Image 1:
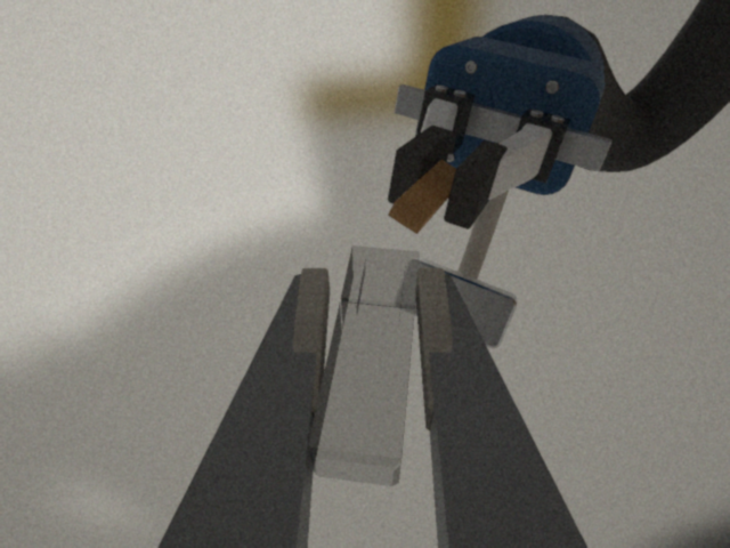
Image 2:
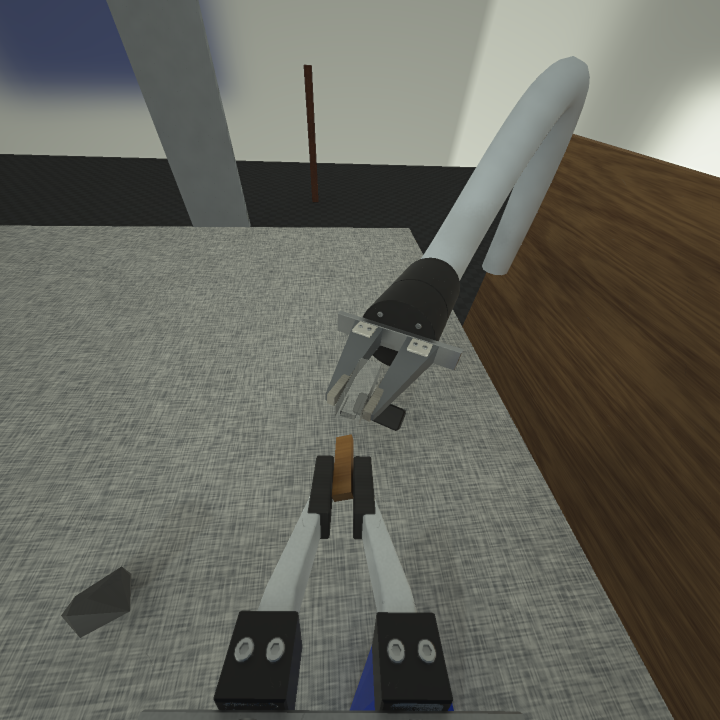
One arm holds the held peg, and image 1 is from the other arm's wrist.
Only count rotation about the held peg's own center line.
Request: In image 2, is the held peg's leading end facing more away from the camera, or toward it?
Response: Away
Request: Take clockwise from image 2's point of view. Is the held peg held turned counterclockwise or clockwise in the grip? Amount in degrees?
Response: 16° counterclockwise
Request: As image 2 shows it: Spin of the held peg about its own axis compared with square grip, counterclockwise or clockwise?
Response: Counterclockwise
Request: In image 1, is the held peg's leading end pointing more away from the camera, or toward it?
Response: Toward
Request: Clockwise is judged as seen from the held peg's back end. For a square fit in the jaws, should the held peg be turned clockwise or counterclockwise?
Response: Clockwise
